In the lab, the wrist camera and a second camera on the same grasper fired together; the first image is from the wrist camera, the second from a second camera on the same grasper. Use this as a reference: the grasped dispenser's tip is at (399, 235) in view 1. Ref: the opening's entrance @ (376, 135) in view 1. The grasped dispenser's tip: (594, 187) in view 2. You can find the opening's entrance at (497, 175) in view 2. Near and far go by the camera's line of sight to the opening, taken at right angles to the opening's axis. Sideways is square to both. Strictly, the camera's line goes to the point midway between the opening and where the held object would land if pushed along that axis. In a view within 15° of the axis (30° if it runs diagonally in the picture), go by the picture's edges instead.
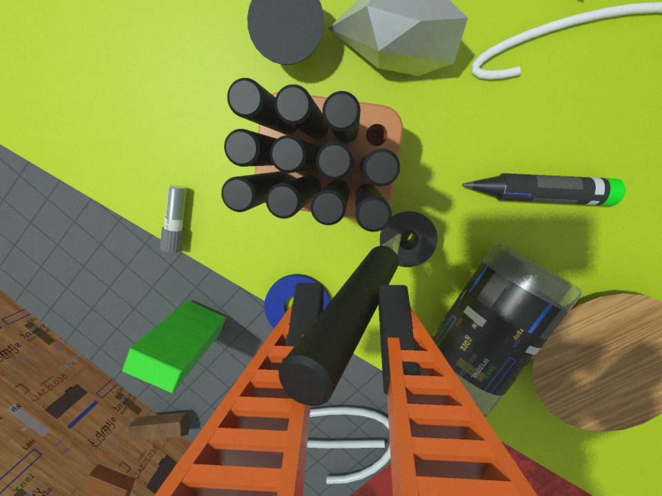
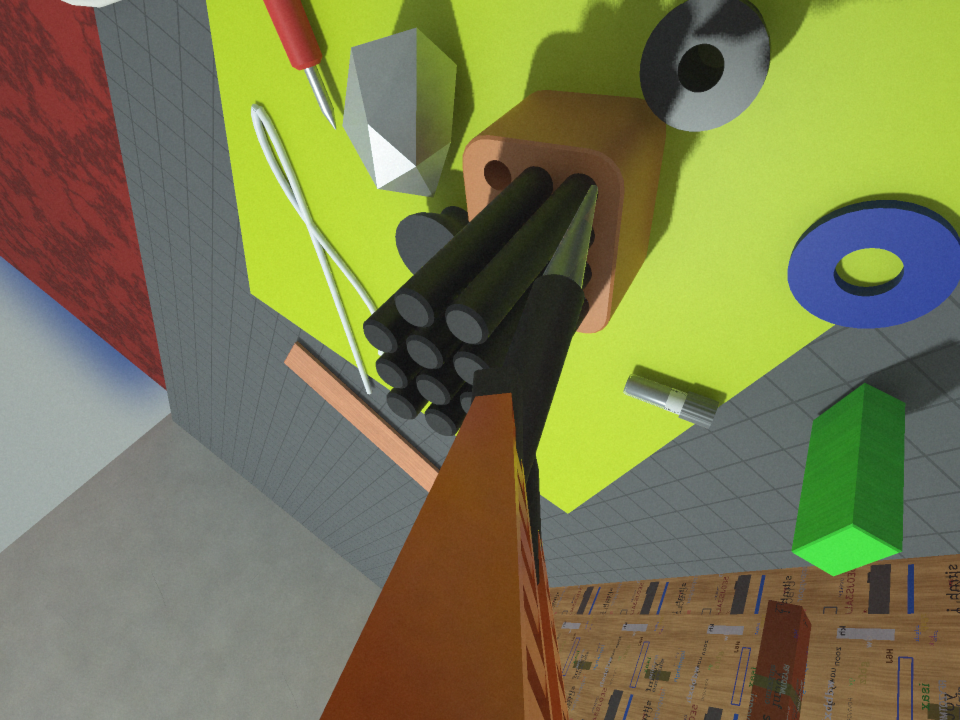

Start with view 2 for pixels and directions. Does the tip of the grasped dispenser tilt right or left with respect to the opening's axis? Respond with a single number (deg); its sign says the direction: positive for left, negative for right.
16

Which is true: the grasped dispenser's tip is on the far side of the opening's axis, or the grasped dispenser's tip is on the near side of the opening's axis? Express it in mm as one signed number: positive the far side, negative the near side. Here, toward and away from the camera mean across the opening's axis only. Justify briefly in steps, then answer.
Tip at (594, 187), opening at (497, 175)
Gap along the axis ≈ 26.4 mm
Pushed straight in, it lands at (630, 143)
Its miss has a component of 119.6 px to the near side
Scale that way ≈ 3.04 px/mm
Offset = 119.6 / 3.04 = 39.3 mm
Final answer: -39.3

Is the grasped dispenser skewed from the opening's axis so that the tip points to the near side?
yes
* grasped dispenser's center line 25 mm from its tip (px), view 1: (386, 254)
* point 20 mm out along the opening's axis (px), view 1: (379, 131)
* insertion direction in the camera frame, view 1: [0.07, -0.24, 0.97]
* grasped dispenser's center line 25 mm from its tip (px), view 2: (566, 268)
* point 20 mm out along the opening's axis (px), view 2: (465, 204)
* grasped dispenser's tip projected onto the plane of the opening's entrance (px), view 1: (392, 225)
